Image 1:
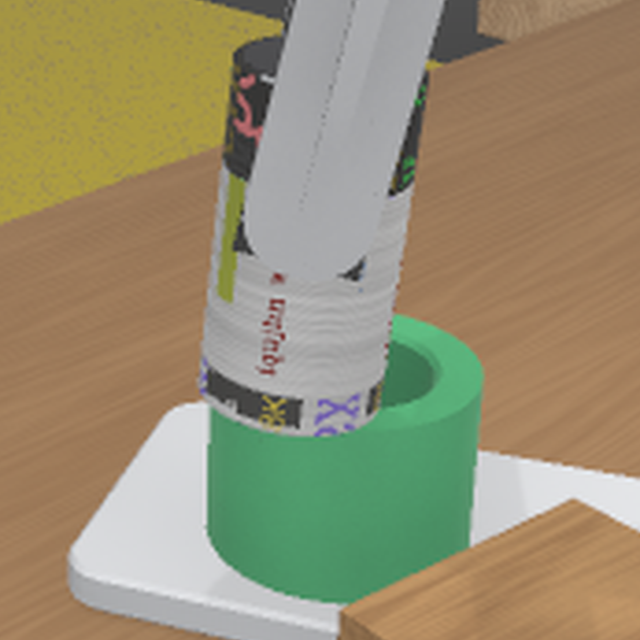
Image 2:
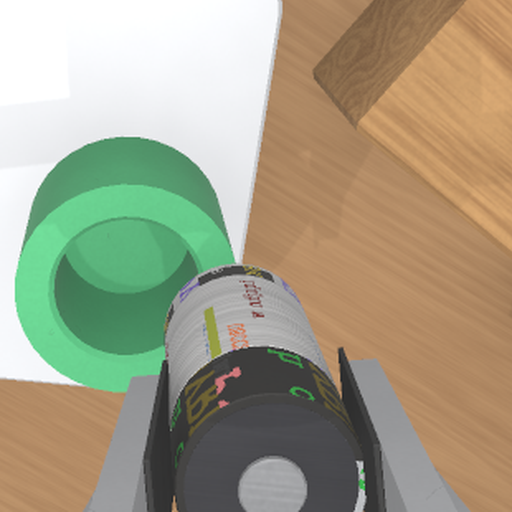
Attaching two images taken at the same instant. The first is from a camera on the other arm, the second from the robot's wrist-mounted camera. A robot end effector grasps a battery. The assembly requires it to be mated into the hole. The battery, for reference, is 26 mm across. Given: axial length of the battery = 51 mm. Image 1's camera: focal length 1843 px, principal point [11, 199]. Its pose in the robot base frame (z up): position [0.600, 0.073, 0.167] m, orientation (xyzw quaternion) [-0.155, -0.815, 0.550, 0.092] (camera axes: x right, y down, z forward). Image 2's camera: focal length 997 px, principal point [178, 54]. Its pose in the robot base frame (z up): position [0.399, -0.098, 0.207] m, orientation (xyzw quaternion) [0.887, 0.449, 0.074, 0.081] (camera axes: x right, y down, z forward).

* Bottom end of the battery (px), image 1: [288, 393]
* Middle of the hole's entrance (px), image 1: [345, 364]
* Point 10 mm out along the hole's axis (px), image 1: [348, 305]
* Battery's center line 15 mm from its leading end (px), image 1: [300, 299]
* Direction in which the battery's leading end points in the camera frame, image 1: [-0.06, 0.92, 0.38]
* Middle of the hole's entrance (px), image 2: [127, 290]
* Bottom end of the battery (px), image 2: [235, 331]
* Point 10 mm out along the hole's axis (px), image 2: [127, 316]
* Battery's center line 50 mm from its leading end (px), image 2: [271, 486]
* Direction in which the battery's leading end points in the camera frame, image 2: [-0.04, -0.14, 0.99]
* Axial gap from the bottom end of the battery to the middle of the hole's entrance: 4.4 mm
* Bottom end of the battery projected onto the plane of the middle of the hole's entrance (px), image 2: [232, 320]
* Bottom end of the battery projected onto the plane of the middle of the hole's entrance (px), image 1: [286, 420]
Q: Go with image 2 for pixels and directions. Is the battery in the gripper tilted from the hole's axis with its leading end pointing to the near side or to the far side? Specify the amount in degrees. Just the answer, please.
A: Far side, 4 degrees
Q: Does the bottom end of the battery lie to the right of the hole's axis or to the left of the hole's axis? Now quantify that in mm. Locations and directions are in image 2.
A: Right, 18.6 mm
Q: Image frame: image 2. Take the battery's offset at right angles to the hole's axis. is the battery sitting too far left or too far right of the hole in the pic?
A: too far right
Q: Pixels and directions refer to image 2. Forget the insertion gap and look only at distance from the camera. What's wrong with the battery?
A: Too far from the camera.
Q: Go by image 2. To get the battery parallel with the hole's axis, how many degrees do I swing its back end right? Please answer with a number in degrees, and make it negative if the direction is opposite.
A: 0
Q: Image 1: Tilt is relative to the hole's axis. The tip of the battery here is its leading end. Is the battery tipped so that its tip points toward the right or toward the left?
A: Its tip points toward the left.
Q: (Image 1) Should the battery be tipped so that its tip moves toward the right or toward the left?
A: Its tip should move toward the right.
